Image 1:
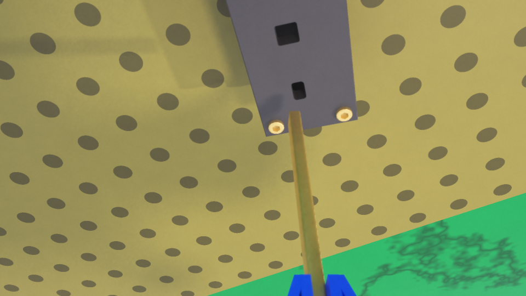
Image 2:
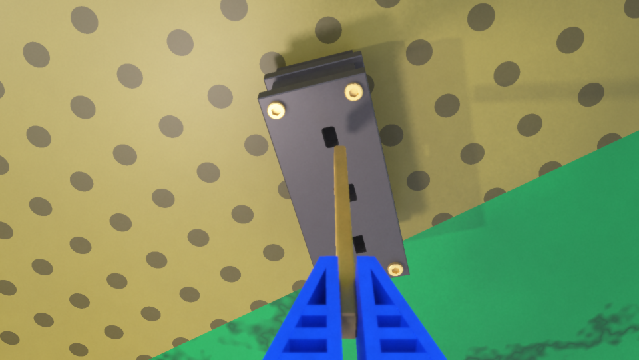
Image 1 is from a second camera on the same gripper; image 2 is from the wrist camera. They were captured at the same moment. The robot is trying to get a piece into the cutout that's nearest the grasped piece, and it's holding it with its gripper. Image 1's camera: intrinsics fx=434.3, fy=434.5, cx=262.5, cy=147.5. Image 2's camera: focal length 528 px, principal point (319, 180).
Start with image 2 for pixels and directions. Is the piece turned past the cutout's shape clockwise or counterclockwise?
clockwise

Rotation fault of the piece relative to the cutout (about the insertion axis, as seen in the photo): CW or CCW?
CW

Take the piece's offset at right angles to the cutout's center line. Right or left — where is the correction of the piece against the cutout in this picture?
Left

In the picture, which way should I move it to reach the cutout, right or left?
left

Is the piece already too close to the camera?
Yes

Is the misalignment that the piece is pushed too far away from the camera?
No

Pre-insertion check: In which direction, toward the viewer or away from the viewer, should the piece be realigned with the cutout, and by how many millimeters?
Away from the viewer, 0.6 mm
